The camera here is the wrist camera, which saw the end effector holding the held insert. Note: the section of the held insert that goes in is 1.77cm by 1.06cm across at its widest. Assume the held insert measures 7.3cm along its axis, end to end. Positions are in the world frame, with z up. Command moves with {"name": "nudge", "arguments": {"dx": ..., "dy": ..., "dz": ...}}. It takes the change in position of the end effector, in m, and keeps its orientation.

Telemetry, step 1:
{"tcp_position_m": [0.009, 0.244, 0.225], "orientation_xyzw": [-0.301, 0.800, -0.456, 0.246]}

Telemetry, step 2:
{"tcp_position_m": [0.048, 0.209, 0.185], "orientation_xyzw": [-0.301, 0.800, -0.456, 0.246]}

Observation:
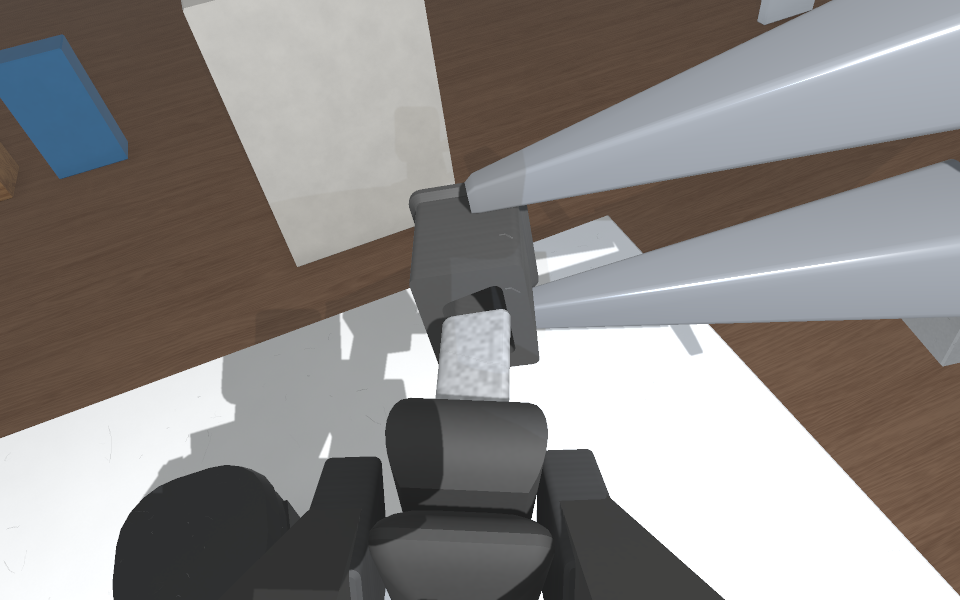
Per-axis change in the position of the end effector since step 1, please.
[0.039, -0.035, -0.040]
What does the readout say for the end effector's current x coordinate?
0.048
